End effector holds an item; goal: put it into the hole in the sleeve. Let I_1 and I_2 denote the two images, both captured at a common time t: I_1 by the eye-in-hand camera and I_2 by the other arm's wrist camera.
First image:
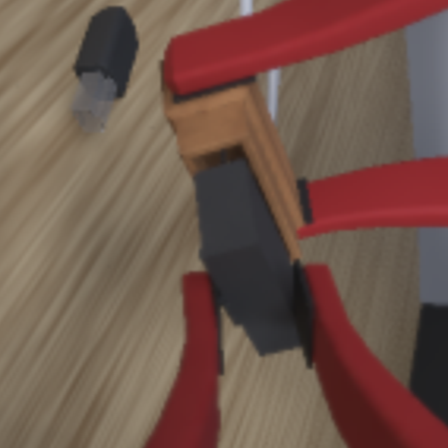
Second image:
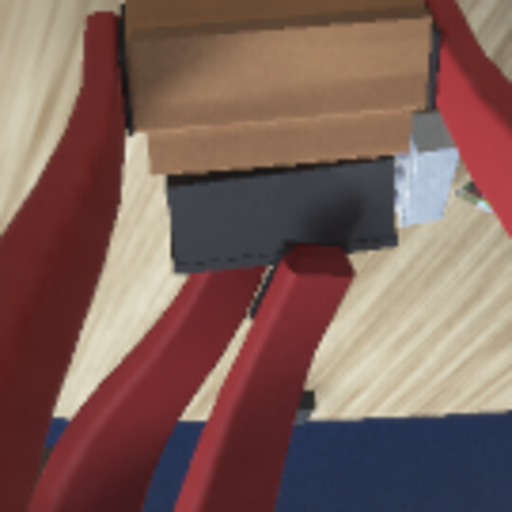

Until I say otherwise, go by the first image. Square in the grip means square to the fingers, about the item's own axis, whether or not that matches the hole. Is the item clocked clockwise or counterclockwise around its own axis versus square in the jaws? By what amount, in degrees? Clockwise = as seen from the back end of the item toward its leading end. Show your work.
Across its leading end, its midline runs from (223,227) to (270,215)
Square in the fingers, that would run from (222,223) to (271,219)
So it's rolled about 18° counterclockwise
So: counterclockwise, 18 degrees
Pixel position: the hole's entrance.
(245,211)
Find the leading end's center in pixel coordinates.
(247,221)
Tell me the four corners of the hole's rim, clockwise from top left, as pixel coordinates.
(190,157), (241,142), (292,257), (248,268)
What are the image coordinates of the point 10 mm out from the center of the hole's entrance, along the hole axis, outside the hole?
(252,256)
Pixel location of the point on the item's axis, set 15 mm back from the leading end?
(257,294)
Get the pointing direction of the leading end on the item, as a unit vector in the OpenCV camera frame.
[-0.06, -0.85, 0.52]
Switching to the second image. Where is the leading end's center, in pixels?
(276,154)
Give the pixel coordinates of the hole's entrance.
(276,142)
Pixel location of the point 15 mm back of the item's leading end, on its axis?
(282,231)
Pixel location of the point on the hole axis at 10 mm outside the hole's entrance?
(277,196)
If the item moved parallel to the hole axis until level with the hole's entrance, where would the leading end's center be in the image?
(276,142)
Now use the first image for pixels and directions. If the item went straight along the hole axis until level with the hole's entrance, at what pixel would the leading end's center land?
(245,211)
